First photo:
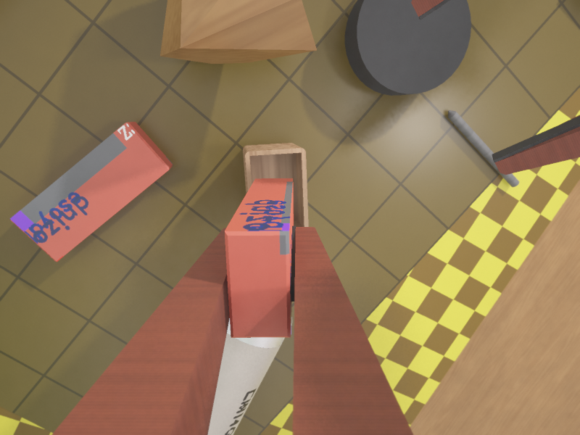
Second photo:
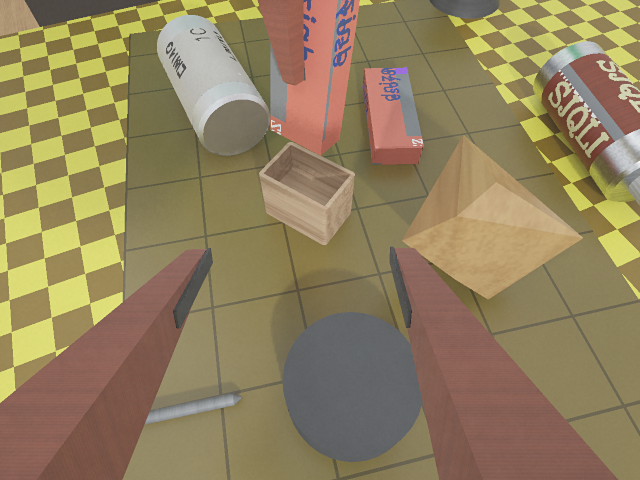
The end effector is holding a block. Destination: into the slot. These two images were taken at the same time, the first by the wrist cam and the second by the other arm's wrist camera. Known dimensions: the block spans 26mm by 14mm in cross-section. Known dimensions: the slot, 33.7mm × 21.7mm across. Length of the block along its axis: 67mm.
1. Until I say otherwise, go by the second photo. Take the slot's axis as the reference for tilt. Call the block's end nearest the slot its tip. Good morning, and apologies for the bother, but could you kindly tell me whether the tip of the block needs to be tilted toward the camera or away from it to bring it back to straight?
Away
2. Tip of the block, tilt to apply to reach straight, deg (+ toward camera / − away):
-8°
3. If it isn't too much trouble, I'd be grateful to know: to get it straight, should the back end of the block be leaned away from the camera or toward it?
Toward
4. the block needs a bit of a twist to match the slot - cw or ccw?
ccw
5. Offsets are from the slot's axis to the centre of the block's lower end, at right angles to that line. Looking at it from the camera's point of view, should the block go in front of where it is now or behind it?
front
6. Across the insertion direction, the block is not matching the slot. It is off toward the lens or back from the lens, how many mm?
Back from the lens, 4.5 mm.
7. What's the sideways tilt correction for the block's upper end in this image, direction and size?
Left, 5°
